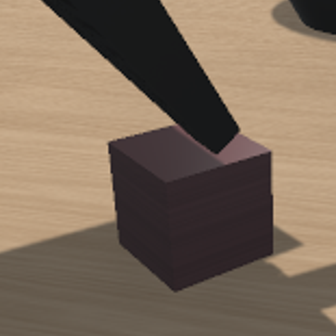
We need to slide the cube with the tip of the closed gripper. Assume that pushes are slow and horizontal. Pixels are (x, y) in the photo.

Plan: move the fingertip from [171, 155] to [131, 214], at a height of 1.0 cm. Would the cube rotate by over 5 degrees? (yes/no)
yes
